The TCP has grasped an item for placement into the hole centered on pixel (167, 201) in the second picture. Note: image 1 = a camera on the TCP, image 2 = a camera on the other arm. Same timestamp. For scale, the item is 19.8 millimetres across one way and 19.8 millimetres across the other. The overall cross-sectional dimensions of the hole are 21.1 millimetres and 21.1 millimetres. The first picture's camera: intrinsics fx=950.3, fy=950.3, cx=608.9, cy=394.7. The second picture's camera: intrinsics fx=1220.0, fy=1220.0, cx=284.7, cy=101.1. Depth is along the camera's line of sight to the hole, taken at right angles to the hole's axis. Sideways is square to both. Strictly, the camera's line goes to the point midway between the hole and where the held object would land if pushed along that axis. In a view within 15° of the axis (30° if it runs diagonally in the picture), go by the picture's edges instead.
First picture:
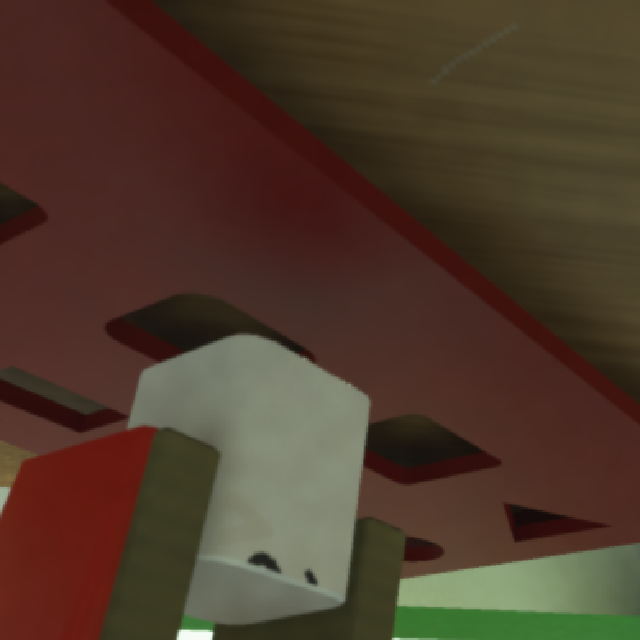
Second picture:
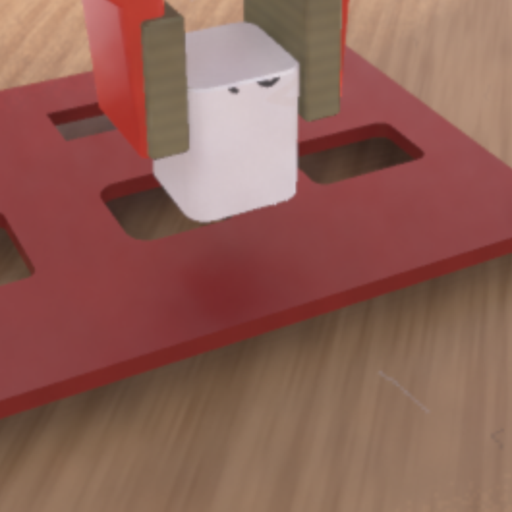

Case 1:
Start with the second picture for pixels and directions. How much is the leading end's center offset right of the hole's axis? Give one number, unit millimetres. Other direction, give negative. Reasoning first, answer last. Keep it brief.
Leading end at [224, 182], hole at [167, 201]
Gap along the axis ≈ 11.9 mm
Pushed straight in, it lands at [225, 241]
Its miss has a component of 56.2 px right
Scale that way ≈ 5.65 px/mm
Offset = 56.2 / 5.65 = 9.9 mm
Answer: 9.9

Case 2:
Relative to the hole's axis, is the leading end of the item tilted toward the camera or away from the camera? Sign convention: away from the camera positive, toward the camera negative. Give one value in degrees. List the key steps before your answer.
Leading end at [224, 182]
20 mm back along its center line: [223, 77]
If it were straight, that would be at [221, 75]
The difference has a component of 1.9 px toward the camera
At about 2.76 px/mm, that's 1.9 / 2.76 = 0.7 mm
Its rear end leans asin(0.7 / 20) = 2° that way, so its leading end points away from the camera
Answer: 2

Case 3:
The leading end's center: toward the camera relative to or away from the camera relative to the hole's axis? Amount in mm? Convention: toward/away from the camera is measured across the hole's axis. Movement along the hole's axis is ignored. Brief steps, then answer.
The second picture: leading end at [224, 182], hole at [167, 201]
The first picture: leading end at [259, 387], hole at [212, 345]
Let g be the gap along the axis, d the offset away from the second picture's camera, and s the offset to the right in the second picture
s ≈ 10.0 mm
In the second picture it looks 2.6 mm out along the axis: 0.85 g + 0.53 d - 0.01 s = 2.6
In the first picture it looks 5.9 mm across the axis (right is positive): -0.83 d - 0.56 s = 5.9
Solving: g = 11.8 mm, d = -13.9 mm
Answer: Toward, 13.9 mm

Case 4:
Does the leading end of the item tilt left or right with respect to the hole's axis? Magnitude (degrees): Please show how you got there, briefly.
Leading end at [224, 182]
20 mm back along its center line: [223, 77]
If it were straight, that would be at [221, 75]
The difference has a component of 1.4 px right
At about 6.24 px/mm, that's 1.4 / 6.24 = 0.2 mm
Its rear end leans asin(0.2 / 20) = 1° that way, so its leading end points left
Answer: Left, 1 degree
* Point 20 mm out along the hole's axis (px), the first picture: [177, 488]
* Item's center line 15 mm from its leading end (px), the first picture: [235, 510]
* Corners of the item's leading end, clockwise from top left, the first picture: [133, 373], [251, 327], [378, 400], [265, 435]
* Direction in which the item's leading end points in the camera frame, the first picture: [0.00, -0.88, 0.47]
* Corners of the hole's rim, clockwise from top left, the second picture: [93, 188], [197, 161], [245, 214], [134, 245]
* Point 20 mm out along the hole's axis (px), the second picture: [162, 103]
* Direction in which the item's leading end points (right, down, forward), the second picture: [-0.01, 0.87, 0.49]
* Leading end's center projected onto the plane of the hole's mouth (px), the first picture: [278, 299]

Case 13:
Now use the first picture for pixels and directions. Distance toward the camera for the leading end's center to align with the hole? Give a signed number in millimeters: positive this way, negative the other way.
-15.8

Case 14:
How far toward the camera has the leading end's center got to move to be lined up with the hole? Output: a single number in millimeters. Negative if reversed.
-15.8
